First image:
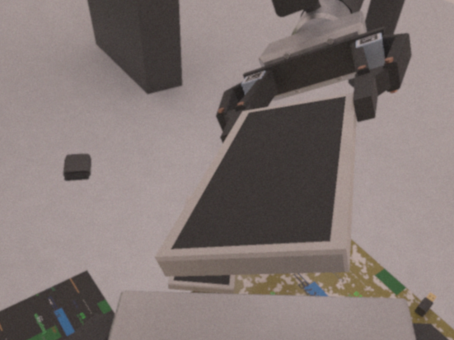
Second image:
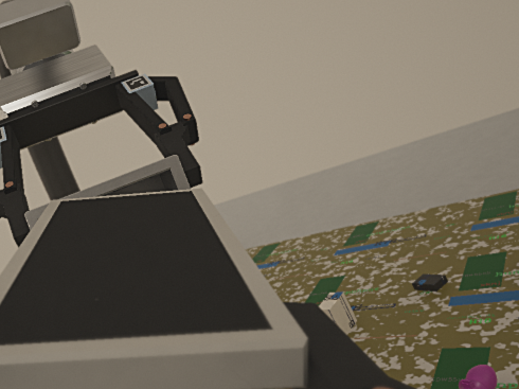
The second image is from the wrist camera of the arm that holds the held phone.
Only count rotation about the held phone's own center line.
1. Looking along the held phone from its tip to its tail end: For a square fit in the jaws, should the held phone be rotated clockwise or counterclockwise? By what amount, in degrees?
Counterclockwise, 6°
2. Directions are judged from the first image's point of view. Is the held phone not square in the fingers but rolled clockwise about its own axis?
Yes
